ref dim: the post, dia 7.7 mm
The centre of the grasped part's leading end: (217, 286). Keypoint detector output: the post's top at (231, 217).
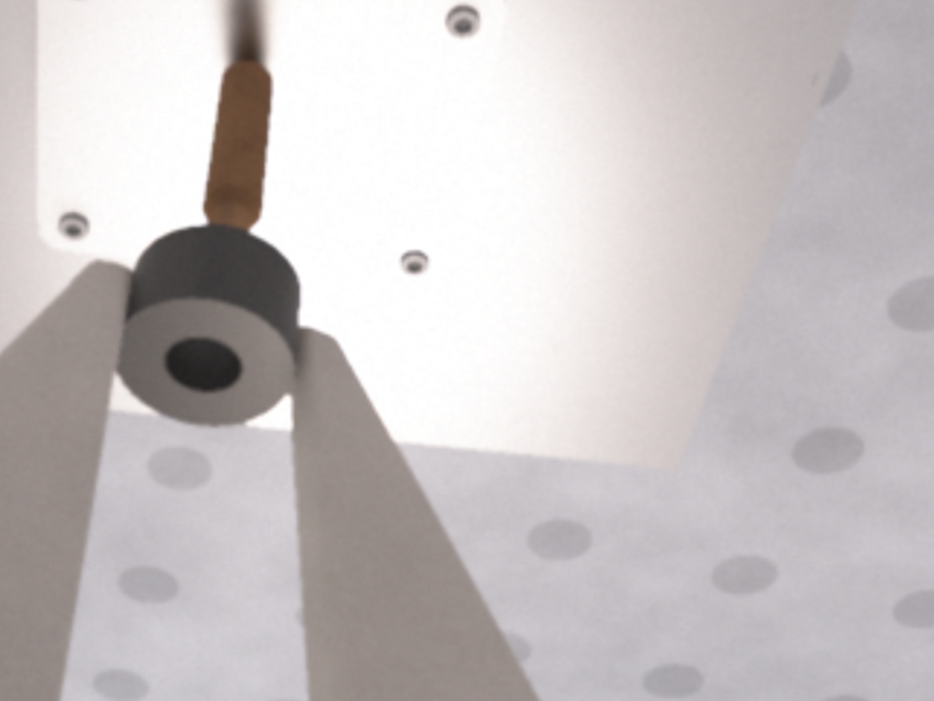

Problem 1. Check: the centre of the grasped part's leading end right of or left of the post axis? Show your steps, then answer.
Leading end at (217, 286), post at (231, 217)
Gap along the axis ≈ 11.3 mm
Pushed straight on, it lands at (225, 221)
Its miss has a component of 5.4 px left
Scale that way ≈ 8.35 px/mm
Offset = 5.4 / 8.35 = 0.6 mm
Answer: Left
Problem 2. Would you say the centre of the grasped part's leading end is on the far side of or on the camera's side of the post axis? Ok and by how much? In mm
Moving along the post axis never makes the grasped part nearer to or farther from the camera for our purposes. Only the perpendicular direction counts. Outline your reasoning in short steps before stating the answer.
Leading end at (217, 286), post at (231, 217)
Gap along the axis ≈ 11.3 mm
Pushed straight on, it lands at (225, 221)
Its miss has a component of 4.5 px away from the camera
Scale that way ≈ 6.36 px/mm
Offset = 4.5 / 6.36 = 0.7 mm
Answer: Far side, 0.7 mm
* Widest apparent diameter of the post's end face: 40 px
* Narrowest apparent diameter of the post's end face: 30 px
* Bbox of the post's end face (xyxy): [211, 201, 251, 232]
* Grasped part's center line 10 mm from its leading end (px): (205, 351)
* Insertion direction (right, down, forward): [0.06, -0.57, 0.82]
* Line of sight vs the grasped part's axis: 45°
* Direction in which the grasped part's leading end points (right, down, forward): [0.11, -0.58, 0.81]
